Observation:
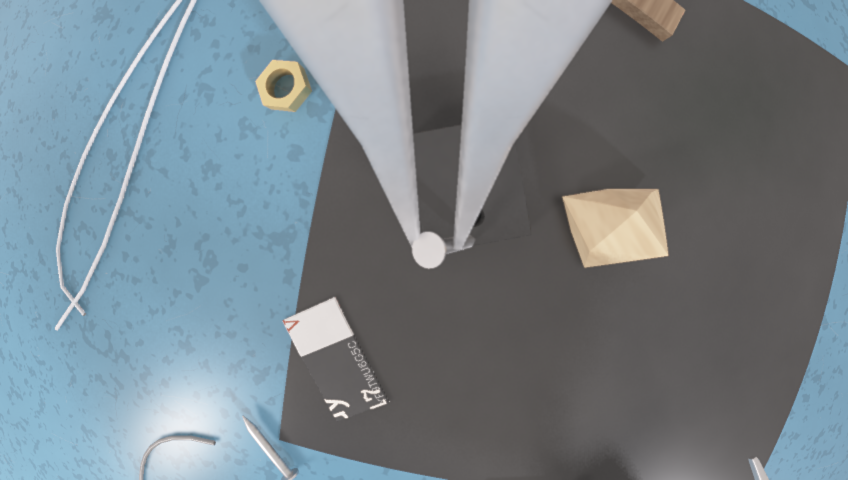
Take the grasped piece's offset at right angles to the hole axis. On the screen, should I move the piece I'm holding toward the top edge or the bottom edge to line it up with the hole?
top
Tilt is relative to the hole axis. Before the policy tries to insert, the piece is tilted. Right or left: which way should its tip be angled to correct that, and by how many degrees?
Left, 25.7 degrees
